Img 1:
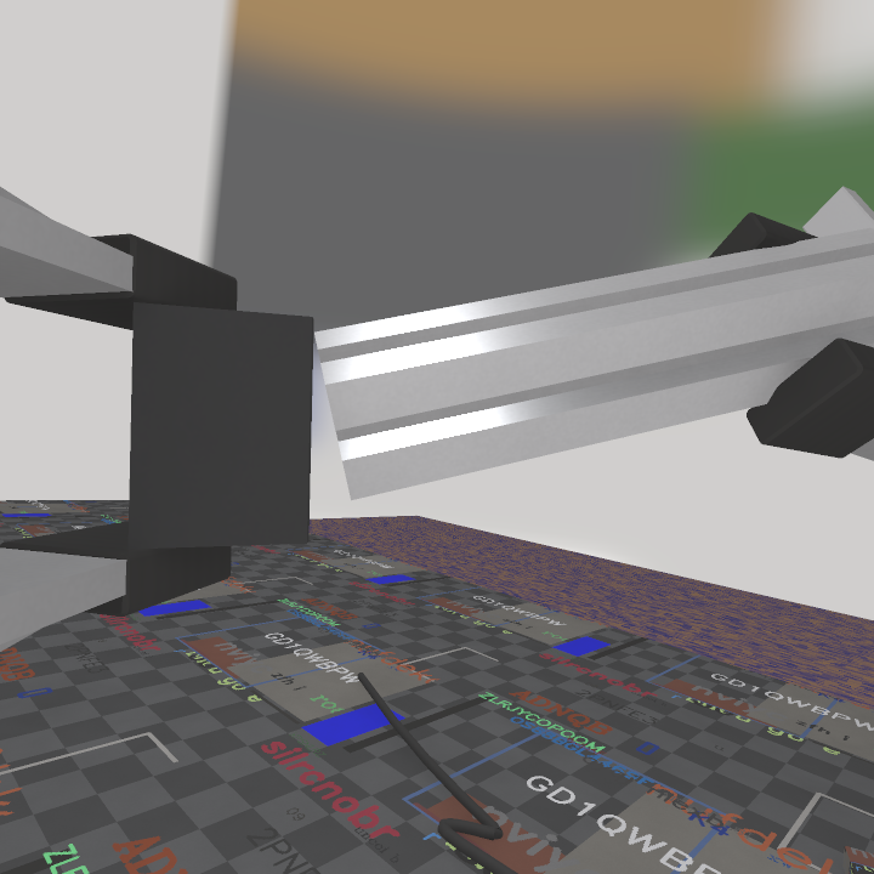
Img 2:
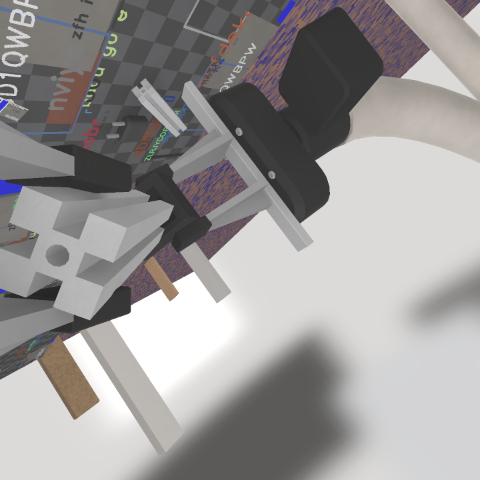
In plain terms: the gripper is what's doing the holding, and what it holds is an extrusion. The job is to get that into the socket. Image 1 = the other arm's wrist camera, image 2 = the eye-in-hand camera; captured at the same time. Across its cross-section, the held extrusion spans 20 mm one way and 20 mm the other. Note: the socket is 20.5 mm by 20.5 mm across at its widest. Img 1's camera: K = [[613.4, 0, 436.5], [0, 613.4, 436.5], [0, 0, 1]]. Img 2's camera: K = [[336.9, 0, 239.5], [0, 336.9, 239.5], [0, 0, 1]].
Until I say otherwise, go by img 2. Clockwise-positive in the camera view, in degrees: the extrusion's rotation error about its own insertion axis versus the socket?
-29°
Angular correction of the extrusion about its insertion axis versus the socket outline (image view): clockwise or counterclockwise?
clockwise
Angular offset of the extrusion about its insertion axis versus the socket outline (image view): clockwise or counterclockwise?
counterclockwise
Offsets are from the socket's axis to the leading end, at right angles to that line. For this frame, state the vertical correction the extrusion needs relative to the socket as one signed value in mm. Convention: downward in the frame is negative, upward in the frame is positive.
+1 mm
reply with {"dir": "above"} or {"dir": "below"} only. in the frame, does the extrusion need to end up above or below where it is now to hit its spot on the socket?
{"dir": "above"}
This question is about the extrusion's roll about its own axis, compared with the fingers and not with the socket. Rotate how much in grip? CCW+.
+23°
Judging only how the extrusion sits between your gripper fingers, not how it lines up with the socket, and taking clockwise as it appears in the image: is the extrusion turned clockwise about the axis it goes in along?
Yes
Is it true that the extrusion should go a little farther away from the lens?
Yes
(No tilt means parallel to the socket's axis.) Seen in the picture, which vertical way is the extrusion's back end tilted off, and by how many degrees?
Down, 4°
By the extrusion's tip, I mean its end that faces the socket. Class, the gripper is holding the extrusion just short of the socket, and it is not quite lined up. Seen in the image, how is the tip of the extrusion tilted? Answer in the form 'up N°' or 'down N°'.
up 4°
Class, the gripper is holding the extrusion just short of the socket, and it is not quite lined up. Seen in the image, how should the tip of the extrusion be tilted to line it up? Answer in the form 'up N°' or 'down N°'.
down 4°
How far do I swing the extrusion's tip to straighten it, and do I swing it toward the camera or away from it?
16°, toward the camera
